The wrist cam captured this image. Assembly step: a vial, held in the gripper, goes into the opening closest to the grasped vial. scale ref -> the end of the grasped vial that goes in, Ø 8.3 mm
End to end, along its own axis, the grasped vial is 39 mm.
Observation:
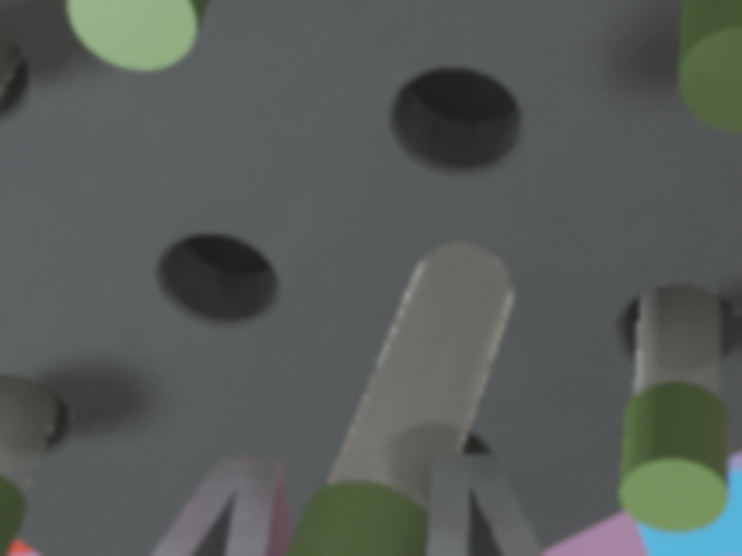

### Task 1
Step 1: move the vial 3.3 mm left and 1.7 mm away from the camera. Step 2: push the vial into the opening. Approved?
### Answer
Not yet. Tilt the vial's back end 7° right, pivoting on its tip. Then make that move, and slide it straight in.

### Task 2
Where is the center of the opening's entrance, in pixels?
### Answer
(458, 122)

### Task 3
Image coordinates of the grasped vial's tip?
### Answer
(466, 279)

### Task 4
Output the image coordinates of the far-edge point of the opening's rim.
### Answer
(449, 171)

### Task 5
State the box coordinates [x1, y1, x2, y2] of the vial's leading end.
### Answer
[423, 243, 510, 314]

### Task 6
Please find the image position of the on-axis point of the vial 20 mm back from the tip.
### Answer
(404, 445)

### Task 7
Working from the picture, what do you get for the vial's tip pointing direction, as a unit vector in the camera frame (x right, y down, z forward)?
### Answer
[0.21, -0.55, 0.81]

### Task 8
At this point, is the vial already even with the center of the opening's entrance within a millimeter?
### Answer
no

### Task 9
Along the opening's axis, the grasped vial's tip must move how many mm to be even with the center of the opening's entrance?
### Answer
22.9 mm

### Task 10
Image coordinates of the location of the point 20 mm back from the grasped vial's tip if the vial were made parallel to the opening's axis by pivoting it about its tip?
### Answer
(435, 458)

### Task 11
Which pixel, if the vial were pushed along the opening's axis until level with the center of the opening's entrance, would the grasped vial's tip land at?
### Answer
(495, 115)

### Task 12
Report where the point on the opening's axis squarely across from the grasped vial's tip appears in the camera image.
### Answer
(425, 286)
